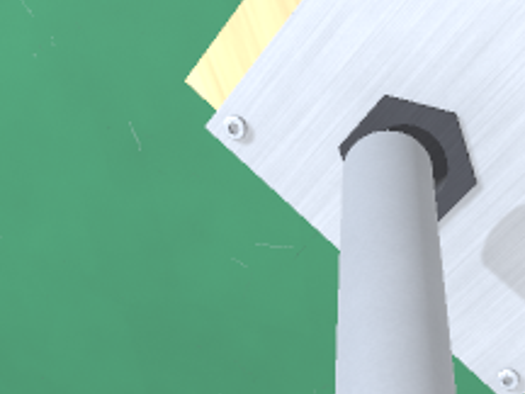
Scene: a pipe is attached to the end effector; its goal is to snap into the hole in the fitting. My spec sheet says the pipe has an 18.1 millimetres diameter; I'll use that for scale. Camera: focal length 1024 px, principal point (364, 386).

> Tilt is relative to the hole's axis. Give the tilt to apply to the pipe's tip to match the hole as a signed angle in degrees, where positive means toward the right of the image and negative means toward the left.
+15°
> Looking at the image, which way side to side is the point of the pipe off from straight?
Left
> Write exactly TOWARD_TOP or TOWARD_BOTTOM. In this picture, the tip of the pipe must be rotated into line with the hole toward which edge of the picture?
TOWARD_BOTTOM
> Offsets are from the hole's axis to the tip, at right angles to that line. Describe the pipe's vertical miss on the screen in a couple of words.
Too far up
